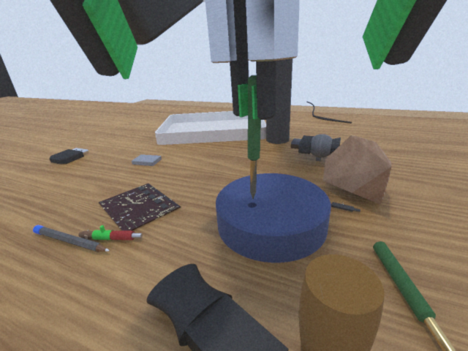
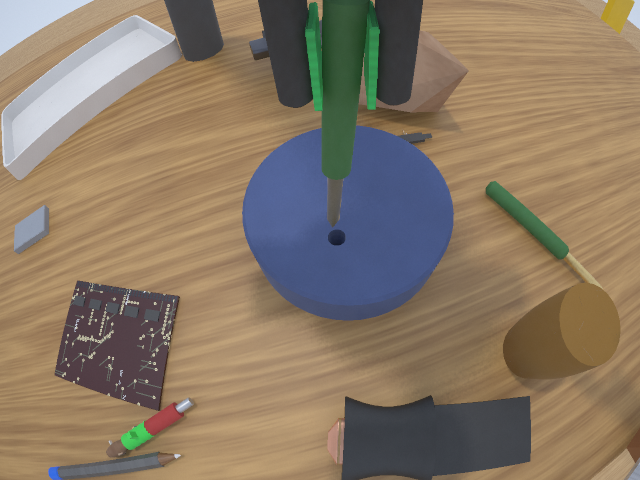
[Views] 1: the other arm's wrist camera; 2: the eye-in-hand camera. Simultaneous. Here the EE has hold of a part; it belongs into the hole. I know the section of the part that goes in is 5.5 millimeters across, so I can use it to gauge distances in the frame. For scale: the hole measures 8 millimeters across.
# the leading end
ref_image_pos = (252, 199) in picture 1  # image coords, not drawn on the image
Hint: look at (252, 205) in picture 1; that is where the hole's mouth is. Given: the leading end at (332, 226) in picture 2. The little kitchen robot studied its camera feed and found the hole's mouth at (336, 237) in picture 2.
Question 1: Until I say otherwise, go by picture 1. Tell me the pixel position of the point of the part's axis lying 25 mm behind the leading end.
(253, 174)
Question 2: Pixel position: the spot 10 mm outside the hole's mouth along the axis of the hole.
(251, 195)
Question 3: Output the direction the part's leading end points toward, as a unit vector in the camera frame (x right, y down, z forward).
[0.02, 0.87, 0.49]
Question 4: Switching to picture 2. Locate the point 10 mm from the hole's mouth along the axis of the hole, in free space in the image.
(336, 226)
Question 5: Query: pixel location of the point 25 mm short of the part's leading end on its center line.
(334, 194)
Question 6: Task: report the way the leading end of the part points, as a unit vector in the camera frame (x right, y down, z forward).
[-0.02, 0.45, 0.89]
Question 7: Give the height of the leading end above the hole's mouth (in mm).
4 mm
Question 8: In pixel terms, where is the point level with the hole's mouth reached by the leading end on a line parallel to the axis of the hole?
(332, 230)
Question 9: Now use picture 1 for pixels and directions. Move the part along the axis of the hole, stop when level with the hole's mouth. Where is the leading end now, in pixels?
(253, 202)
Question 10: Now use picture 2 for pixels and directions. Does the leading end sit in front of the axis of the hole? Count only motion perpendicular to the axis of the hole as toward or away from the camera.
No
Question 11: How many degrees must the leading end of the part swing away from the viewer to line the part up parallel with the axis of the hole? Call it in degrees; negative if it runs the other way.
-1
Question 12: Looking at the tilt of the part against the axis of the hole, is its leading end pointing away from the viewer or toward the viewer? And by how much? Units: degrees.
Away, 1 degree
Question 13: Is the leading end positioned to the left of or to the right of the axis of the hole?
Left
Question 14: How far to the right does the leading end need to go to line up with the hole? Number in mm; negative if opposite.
2
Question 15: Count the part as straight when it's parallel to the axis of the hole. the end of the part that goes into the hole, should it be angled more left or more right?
right
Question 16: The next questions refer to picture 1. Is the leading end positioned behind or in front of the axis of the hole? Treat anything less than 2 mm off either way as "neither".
Behind
